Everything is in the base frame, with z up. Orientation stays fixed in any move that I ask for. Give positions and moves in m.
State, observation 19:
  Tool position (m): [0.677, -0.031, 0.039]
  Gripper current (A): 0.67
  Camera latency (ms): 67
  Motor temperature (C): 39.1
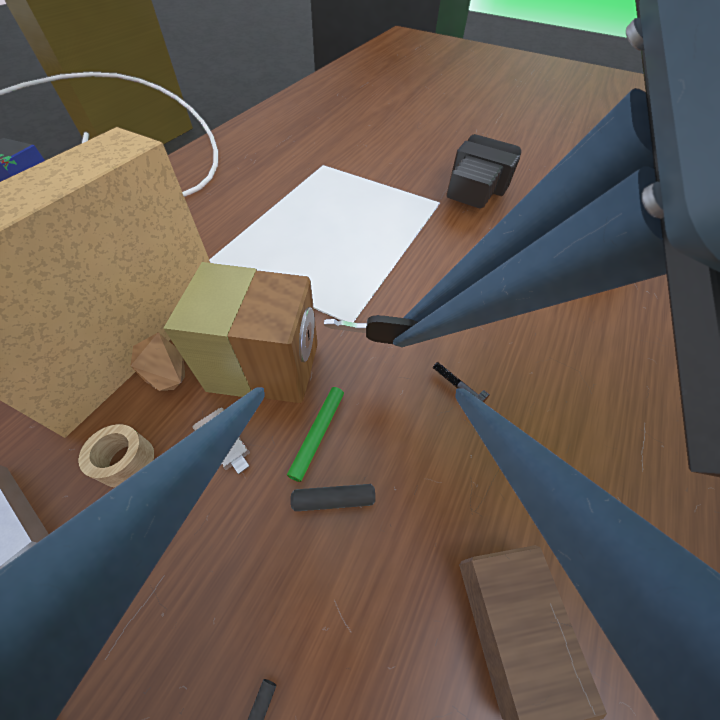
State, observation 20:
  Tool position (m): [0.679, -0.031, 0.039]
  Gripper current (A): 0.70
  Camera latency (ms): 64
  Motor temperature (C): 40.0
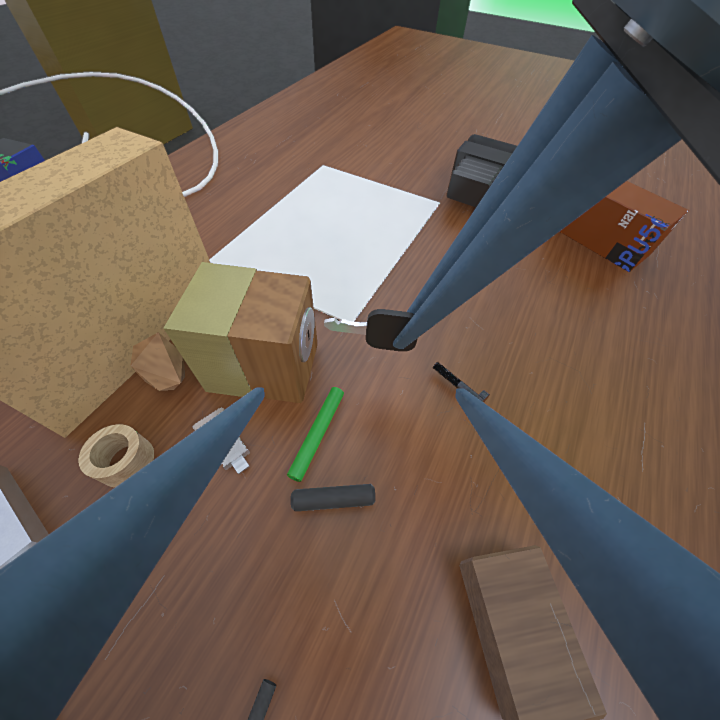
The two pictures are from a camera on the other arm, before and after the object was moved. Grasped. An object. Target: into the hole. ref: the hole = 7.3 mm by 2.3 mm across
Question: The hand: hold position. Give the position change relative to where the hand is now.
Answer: [0.000, 0.000, 0.000]
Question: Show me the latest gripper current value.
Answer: 0.70 A
